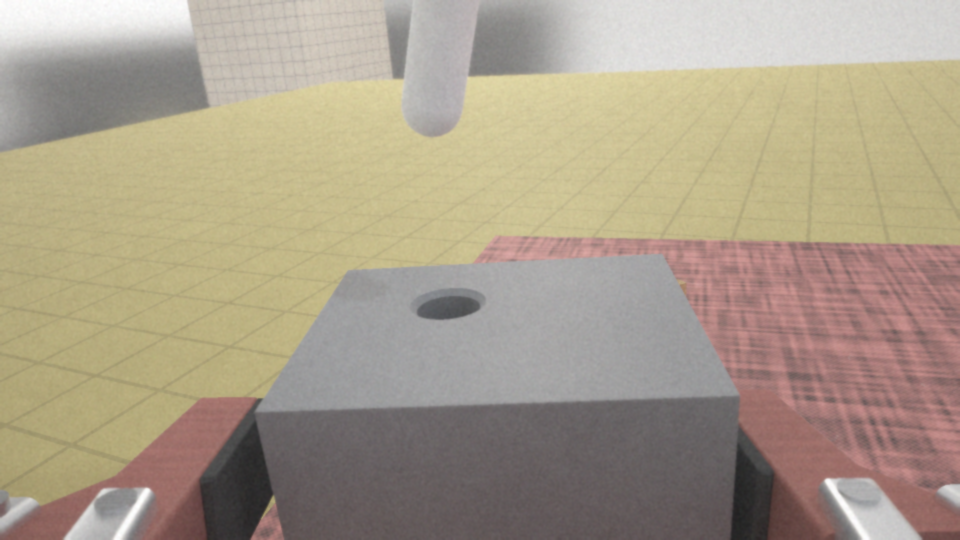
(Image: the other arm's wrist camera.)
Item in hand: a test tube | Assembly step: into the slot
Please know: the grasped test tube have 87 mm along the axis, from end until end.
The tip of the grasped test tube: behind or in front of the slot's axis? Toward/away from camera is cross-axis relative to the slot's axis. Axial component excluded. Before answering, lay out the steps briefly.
Tip at [428, 135], slot at [447, 303]
Gap along the axis ≈ 28.7 mm
Pushed straight in, it lands at [446, 306]
Its miss has a component of 3.5 px toward the viewer
Scale that way ≈ 2.39 px/mm
Offset = 3.5 / 2.39 = 1.5 mm
Answer: In front

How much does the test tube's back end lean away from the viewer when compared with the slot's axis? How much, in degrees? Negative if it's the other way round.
-3

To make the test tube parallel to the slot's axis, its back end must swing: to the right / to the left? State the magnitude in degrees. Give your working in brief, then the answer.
Tip at [428, 135]
10 mm back along its center line: [437, 68]
If it were straight, that would be at [420, 67]
The difference has a component of 16.0 px to the right
At about 6.8 px/mm, that's 16.0 / 6.8 = 2.4 mm
Its back end leans asin(2.4 / 10) = 14° that way, so its tip points to the left
Answer: Left, 14 deg
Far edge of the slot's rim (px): [446, 290]
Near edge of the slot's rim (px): [449, 316]
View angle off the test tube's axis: 78 deg
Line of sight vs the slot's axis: 66 deg
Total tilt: 14 deg
